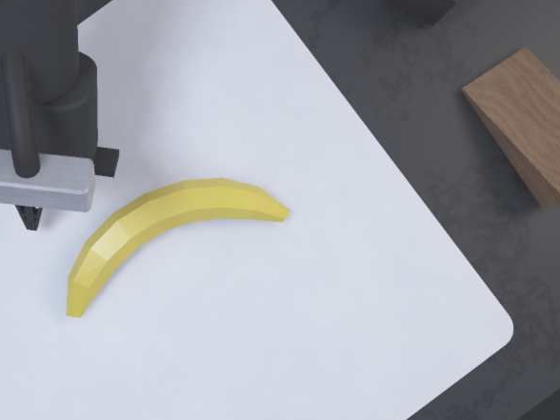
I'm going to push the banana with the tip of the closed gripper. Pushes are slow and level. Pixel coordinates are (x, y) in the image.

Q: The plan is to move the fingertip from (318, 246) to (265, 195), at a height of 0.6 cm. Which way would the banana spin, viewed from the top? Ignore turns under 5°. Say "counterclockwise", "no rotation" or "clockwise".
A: counterclockwise
